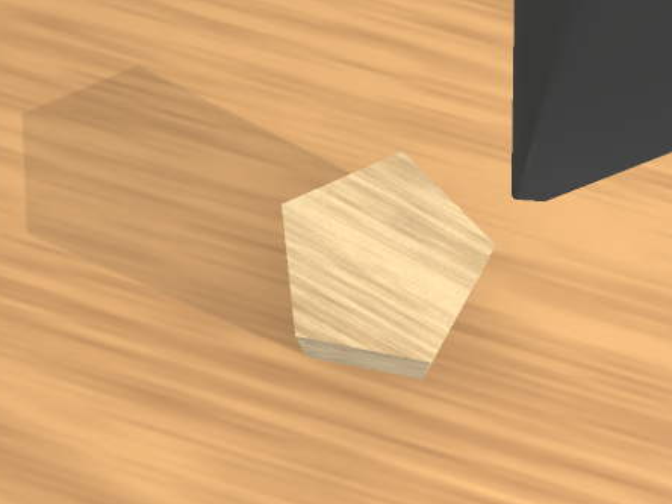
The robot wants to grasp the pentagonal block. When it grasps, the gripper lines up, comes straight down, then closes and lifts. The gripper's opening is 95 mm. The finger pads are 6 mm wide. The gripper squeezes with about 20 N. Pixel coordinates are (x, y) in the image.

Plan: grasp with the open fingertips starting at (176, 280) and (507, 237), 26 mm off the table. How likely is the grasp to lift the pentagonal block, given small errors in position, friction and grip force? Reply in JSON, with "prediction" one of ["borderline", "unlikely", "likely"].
{"prediction": "likely"}
